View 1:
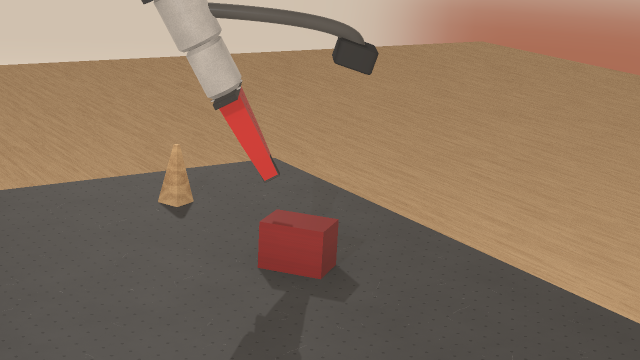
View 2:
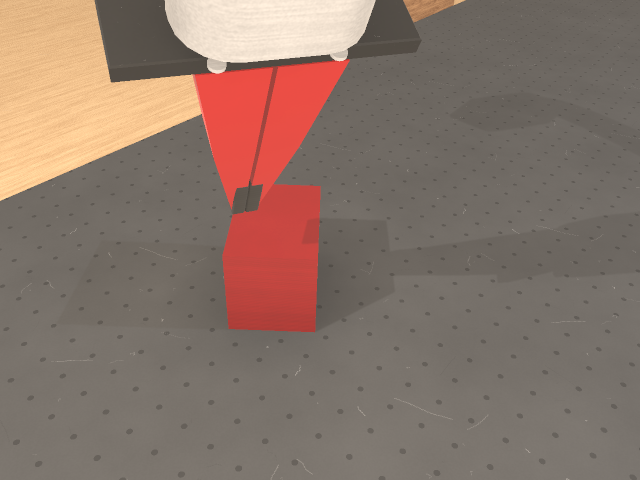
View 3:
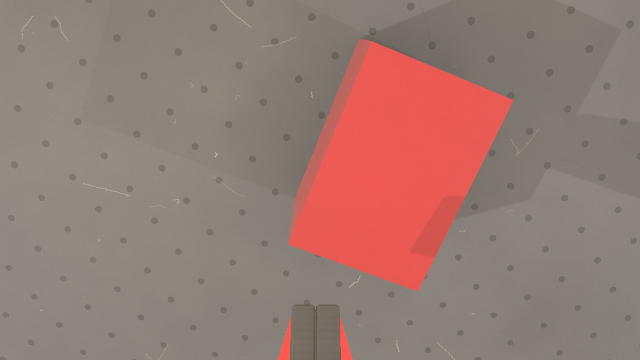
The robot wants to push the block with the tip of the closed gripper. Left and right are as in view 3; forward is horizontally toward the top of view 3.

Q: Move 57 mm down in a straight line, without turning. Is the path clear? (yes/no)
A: no
